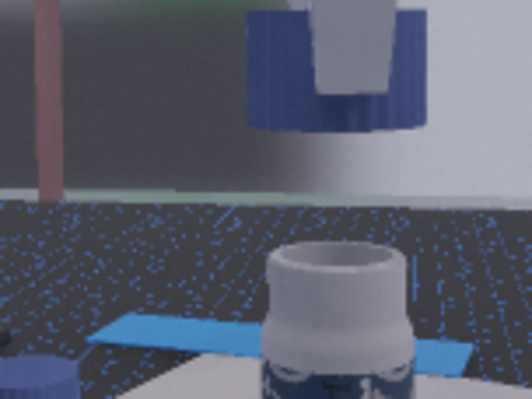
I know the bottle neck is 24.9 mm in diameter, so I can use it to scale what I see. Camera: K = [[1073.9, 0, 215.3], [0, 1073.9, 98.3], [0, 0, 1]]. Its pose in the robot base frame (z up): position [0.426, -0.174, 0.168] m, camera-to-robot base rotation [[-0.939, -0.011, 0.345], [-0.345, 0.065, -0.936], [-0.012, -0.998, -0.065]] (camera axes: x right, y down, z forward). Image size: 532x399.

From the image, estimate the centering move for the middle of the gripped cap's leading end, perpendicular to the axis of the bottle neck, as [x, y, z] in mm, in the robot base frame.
[0.0, 0.0, 0.0]
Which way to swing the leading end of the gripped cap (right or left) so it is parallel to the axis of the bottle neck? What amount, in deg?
0.0°
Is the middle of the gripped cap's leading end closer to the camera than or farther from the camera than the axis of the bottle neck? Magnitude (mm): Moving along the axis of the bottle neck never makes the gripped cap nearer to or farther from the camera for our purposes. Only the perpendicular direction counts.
Unclear from this view: probably between 7 mm closer and 6 mm farther. A closer look or another angle would help.
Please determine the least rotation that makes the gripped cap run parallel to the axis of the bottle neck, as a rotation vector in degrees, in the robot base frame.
[0, 0, 0]
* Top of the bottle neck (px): [336, 254]
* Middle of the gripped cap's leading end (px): [335, 124]
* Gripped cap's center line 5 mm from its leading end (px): [335, 96]
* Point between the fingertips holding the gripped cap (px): [338, 86]
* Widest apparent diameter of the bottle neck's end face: 131 px
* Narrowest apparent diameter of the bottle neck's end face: 27 px
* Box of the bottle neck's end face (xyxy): [271, 241, 402, 269]
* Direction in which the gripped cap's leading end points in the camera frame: [0.01, 1.00, 0.06]
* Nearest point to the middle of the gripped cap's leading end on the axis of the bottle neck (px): [335, 124]
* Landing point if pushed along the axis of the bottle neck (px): [336, 254]
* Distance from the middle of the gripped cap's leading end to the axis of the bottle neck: 0 mm
